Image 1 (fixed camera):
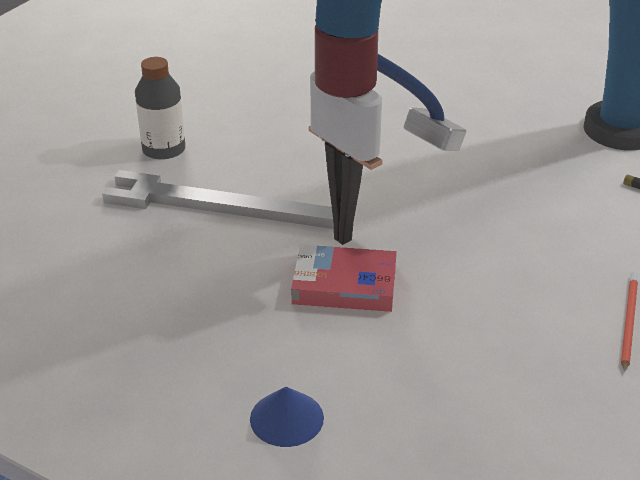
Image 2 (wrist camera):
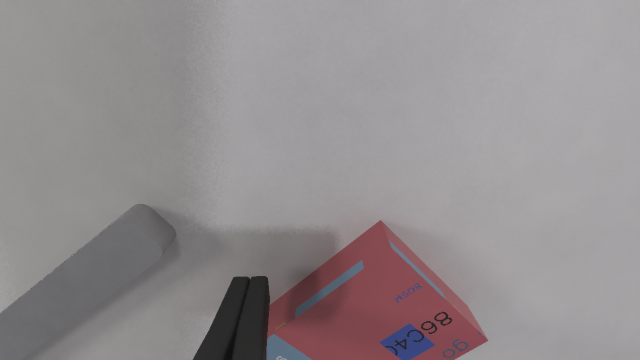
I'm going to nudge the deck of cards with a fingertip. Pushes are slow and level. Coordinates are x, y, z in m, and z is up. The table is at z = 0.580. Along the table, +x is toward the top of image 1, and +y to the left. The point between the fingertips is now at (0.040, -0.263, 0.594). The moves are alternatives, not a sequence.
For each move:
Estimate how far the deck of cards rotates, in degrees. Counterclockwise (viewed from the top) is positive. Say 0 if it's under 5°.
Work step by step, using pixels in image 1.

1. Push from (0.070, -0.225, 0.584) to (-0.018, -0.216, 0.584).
Center of mass: (344, 277)
Path: (306, 228) to (296, 282)
Looking along the push, its line passes 0.048 m right of the center of mass.
Pushing on the right turns it counterclockwise.
Answer: 37

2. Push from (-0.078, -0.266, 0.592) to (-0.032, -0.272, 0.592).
Center of mass: (344, 277)
Path: (348, 318) to (353, 286)
Looking along the push, its line passes 0.009 m right of the center of mass.
Pushing on the right turns it counterclockwise.
Answer: 11

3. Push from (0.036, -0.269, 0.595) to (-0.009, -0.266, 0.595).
Center of mass: (344, 277)
Path: (348, 240) to (346, 268)
Looking along the push, its line passes 0.001 m left of the center of mass.
That leaves almost no lever to turn it.
Answer: 0

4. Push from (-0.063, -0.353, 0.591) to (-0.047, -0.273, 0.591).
Center of mass: (344, 277)
Path: (439, 309) to (354, 297)
Looking along the push, its line passes 0.029 m left of the center of mass.
Pushing on the left turns it clockwise.
Answer: -25

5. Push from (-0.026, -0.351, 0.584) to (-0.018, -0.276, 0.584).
Center of mass: (344, 277)
Path: (433, 288) to (357, 283)
Looking along the push, its line passes 0.001 m left of the center of mass.
That leaves almost no lever to turn it.
Answer: 0

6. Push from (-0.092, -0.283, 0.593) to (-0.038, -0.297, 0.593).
Center of mass: (344, 277)
Path: (367, 328) to (379, 289)
Looking along the push, its line passes 0.038 m right of the center of mass.
Pushing on the right turns it counterclockwise.
Answer: 20

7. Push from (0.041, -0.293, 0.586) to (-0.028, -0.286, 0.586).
Center of mass: (344, 277)
Path: (372, 244) to (367, 288)
Looking along the push, its line passes 0.023 m left of the center of mass.
Pushing on the left turns it clockwise.
Answer: -41

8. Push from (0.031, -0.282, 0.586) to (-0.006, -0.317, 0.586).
Center of mass: (344, 277)
Path: (361, 250) to (397, 274)
Looking along the push, its line passes 0.045 m left of the center of mass.
Pushing on the left turns it clockwise.
Answer: -23
